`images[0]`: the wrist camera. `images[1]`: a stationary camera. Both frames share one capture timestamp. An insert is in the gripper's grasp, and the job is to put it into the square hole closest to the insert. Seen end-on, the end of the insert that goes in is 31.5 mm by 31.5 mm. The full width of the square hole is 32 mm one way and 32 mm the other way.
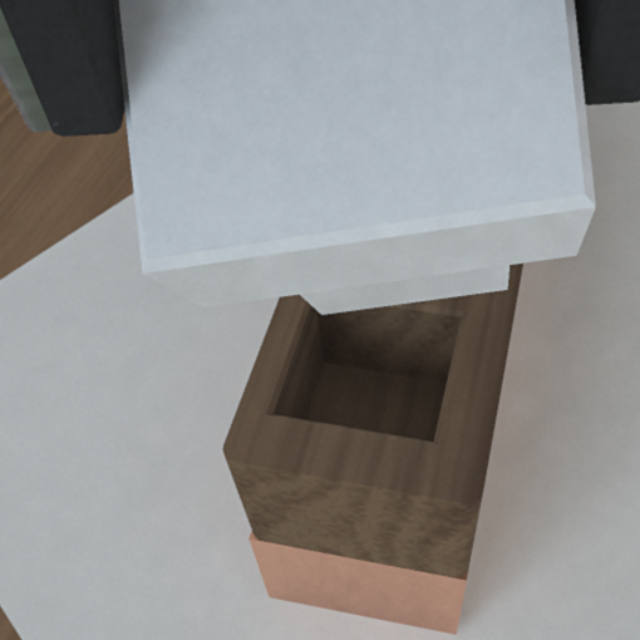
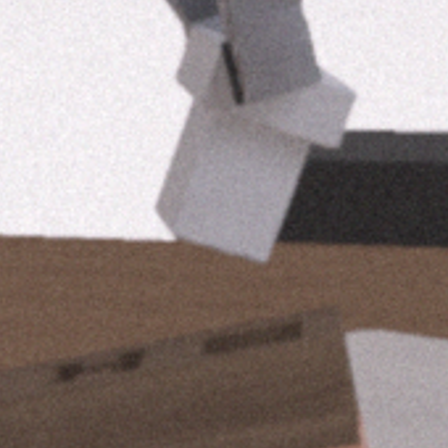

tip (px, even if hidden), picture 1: (404, 211)
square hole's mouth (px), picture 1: (370, 360)
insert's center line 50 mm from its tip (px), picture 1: (351, 55)
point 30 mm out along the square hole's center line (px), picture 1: (364, 248)
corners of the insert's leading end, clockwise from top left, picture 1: (311, 139), (481, 111), (499, 285), (329, 308)
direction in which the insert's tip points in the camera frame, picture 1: [0.13, -0.02, 0.99]
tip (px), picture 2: (207, 238)
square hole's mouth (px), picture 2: (249, 337)
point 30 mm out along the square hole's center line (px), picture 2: (230, 244)
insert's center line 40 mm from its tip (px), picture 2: (252, 116)
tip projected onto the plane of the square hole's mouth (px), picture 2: (228, 338)
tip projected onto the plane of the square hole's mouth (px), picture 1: (403, 338)
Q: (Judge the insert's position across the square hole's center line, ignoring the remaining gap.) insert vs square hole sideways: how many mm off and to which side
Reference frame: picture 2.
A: 7 mm, left
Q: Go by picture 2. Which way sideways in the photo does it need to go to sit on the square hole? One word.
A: right
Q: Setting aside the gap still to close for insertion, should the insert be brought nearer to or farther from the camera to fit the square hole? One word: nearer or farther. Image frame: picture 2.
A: nearer
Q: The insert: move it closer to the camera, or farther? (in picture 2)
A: Closer
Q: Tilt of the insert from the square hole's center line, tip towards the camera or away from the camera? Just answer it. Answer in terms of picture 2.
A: away
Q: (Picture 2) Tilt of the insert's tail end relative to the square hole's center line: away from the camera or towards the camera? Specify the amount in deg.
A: towards, 3.9°
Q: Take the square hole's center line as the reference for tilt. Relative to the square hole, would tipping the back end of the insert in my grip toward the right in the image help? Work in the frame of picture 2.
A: No
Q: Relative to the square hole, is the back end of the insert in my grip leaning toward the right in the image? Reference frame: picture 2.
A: Yes
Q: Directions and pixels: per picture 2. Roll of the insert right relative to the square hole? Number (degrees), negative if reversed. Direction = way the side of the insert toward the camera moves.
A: 15.9
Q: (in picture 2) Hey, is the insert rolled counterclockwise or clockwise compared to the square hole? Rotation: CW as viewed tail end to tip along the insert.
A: counterclockwise
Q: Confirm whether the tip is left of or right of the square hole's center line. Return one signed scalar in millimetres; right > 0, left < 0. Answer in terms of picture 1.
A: 7
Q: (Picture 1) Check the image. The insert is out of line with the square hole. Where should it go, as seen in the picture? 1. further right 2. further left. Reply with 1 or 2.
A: 2
